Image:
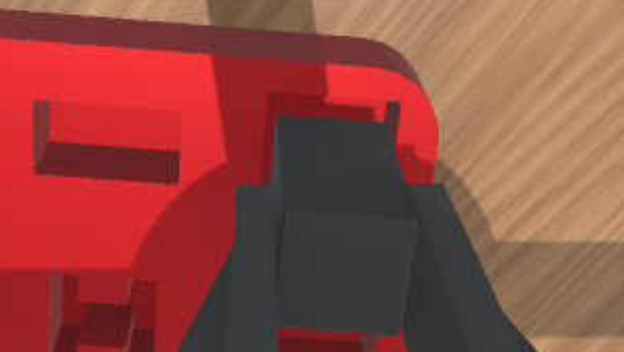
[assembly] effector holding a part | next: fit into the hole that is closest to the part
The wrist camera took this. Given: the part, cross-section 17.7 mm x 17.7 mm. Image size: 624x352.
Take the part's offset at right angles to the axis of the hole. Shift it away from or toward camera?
Toward

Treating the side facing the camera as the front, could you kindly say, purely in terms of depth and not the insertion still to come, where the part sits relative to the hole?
Behind it

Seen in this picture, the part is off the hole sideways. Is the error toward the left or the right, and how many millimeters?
Toward the left, 0.8 mm

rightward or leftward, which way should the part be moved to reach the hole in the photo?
rightward

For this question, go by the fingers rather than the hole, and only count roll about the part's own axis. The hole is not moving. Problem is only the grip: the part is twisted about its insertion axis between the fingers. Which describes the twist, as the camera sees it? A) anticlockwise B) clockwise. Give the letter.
B

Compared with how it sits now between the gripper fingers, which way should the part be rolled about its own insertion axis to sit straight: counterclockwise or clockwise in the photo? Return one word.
counterclockwise
